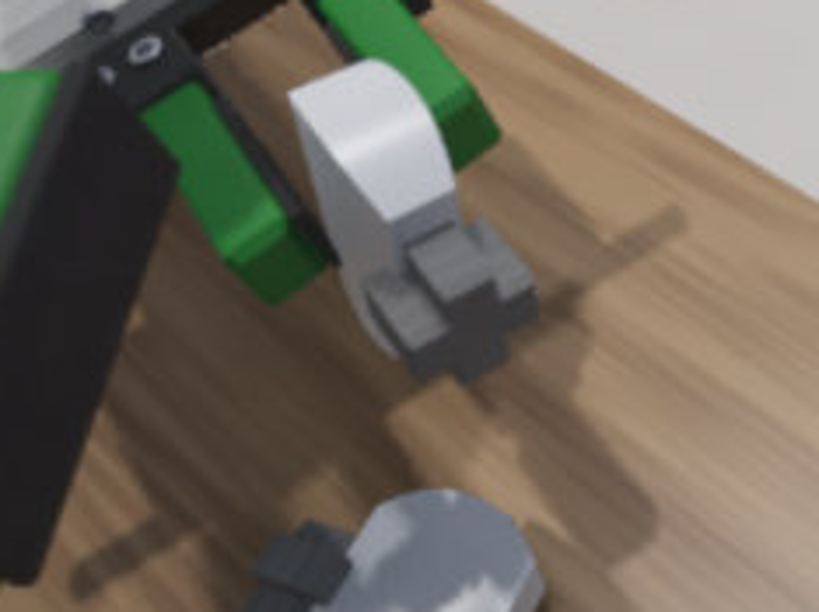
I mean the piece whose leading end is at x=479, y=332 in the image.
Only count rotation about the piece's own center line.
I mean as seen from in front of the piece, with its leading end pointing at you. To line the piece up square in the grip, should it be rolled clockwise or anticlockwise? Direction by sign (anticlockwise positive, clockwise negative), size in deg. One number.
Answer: 17
